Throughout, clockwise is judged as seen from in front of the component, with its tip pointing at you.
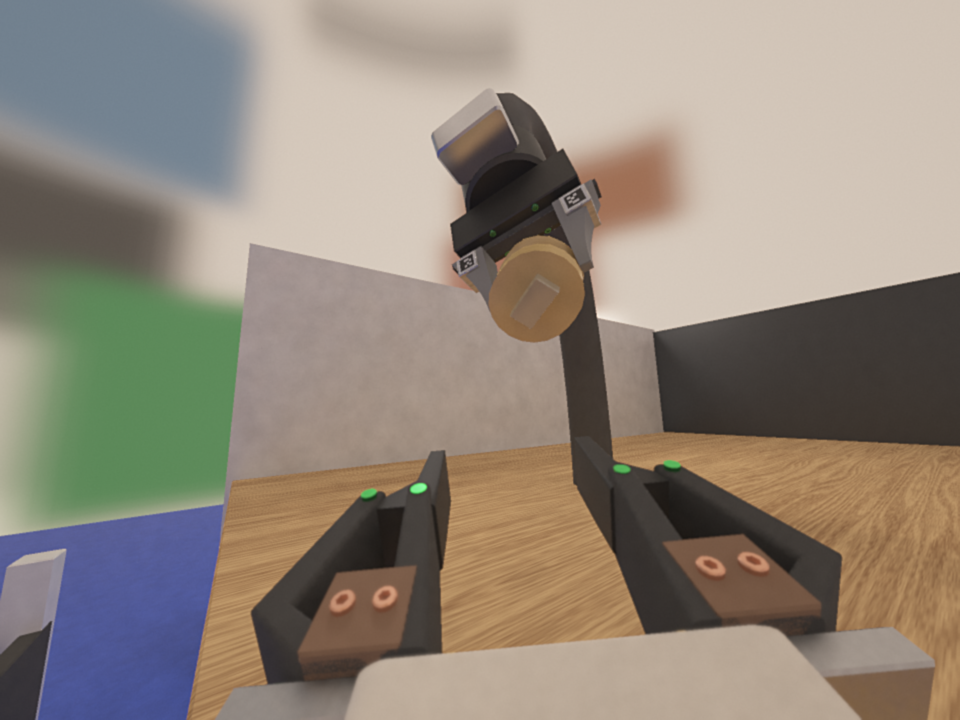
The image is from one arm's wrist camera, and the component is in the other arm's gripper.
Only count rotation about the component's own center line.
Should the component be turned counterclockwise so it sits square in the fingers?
No
